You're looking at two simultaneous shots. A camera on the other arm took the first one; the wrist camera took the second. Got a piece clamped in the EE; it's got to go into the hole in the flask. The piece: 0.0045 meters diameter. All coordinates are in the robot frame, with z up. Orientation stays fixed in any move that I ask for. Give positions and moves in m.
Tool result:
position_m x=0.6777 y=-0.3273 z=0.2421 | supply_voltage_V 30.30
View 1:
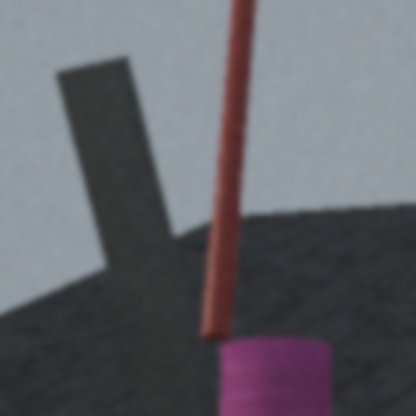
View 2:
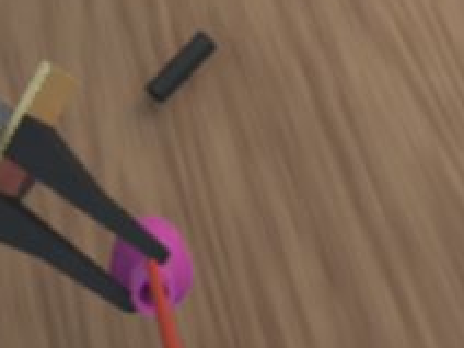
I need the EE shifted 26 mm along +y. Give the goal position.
x=0.6777 y=-0.3013 z=0.2421
